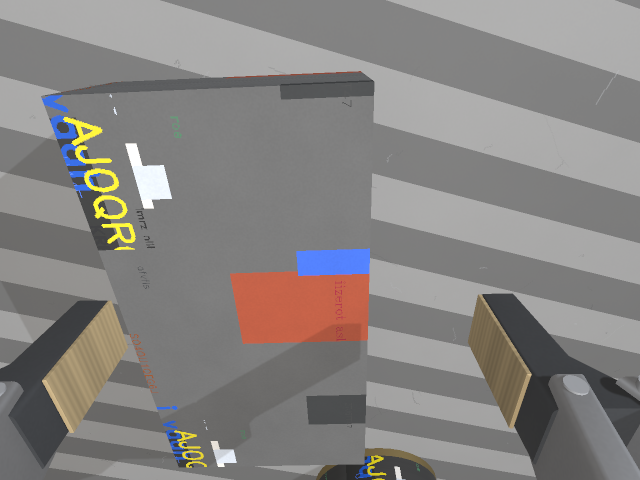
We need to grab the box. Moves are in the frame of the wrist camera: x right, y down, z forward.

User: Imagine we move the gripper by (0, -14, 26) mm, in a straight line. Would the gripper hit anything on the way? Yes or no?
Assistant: Yes

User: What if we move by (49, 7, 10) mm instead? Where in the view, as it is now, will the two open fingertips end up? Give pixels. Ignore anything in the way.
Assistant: (286, 338) and (611, 333)

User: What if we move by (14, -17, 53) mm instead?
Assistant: (216, 258) and (455, 254)

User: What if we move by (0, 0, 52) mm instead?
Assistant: (183, 297) and (423, 293)

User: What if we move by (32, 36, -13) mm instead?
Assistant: (214, 468) and (612, 465)

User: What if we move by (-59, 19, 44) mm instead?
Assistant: (37, 346) and (288, 343)

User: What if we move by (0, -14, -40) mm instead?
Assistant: (12, 297) and (557, 288)

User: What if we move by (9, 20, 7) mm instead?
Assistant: (160, 382) and (490, 378)
